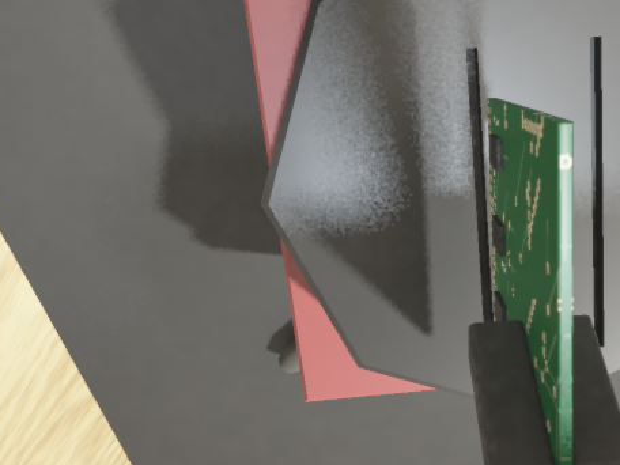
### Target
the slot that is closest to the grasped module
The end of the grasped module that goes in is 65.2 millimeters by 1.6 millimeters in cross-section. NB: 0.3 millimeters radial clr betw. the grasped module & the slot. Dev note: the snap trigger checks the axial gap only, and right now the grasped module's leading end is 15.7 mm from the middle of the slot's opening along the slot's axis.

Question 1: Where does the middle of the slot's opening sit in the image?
[481, 213]
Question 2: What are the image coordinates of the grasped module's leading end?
[496, 271]
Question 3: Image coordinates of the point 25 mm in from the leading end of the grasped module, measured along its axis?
[515, 310]
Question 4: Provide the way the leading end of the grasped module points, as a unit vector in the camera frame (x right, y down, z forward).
[-0.04, -0.32, 0.95]
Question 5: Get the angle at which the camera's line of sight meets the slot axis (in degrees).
13
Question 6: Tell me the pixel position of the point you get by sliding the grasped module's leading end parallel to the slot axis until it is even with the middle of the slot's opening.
[486, 252]
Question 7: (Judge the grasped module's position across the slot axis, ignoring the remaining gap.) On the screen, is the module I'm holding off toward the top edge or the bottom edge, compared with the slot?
bottom
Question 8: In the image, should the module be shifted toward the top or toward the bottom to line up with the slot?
Toward the top
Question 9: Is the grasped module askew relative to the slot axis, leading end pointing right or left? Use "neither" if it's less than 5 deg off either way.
neither
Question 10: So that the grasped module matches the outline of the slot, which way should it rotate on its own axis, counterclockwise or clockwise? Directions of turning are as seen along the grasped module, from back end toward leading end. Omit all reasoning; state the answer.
counterclockwise
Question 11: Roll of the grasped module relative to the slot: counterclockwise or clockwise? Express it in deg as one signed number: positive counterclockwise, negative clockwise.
-2
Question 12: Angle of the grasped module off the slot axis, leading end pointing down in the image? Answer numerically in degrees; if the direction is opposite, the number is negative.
1
